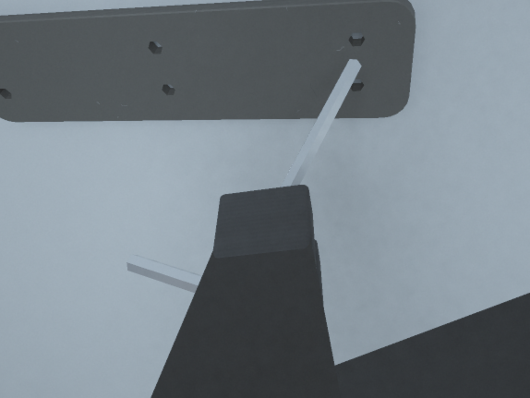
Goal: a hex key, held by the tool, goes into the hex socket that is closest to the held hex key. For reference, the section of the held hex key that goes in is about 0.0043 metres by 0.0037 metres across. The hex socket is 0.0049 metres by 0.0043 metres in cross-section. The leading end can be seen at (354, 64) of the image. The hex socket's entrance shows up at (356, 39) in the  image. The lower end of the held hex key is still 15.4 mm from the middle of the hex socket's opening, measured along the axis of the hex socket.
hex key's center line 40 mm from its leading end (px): (298, 170)
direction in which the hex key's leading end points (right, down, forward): [0.41, -0.79, 0.46]
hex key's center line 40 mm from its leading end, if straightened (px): (346, 159)
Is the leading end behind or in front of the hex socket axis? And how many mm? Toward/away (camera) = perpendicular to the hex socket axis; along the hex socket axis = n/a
in front, 1 mm
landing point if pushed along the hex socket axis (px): (356, 37)
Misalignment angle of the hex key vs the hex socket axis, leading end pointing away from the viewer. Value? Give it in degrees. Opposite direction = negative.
-9.1
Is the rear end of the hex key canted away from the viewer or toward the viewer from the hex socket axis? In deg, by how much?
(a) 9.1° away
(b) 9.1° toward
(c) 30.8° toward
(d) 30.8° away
a
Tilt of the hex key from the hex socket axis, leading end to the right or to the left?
right
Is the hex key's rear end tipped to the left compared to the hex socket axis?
yes
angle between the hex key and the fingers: 27.8°
